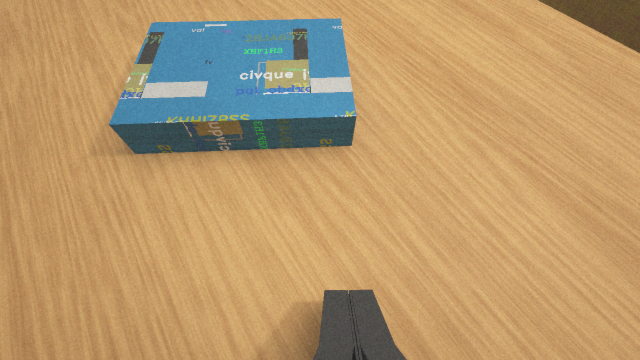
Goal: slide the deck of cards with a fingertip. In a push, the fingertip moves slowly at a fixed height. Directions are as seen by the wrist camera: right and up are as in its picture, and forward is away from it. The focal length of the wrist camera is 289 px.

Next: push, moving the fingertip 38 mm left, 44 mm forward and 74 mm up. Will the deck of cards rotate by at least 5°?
No
